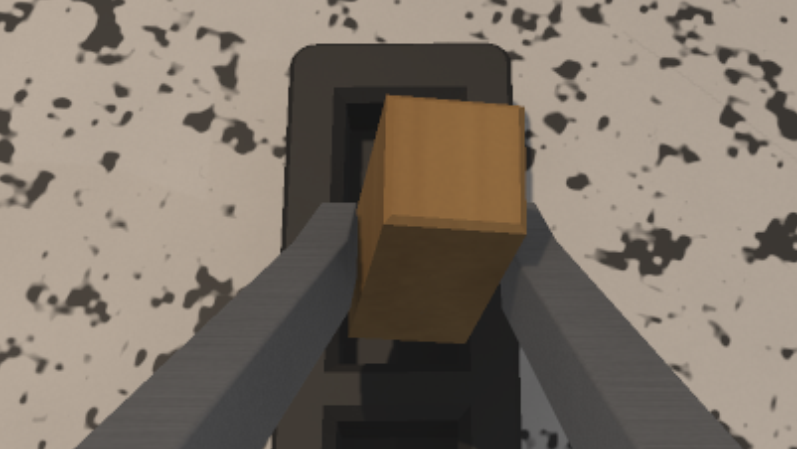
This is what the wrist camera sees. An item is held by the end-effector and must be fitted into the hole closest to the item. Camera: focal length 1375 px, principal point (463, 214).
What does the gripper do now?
Tilt the item's top 9.7° to the left, pivoting on its tip. Move the item 0.2 cm to the left and 0.1 cm away from the viewer. Then guide it straight in.
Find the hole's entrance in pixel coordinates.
(398, 303)
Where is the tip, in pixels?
(407, 287)
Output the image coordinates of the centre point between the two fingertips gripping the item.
(428, 237)
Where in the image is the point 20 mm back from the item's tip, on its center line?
(427, 236)
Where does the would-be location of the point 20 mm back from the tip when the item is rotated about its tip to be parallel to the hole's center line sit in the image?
(401, 234)
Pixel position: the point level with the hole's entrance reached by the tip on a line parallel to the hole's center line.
(409, 306)
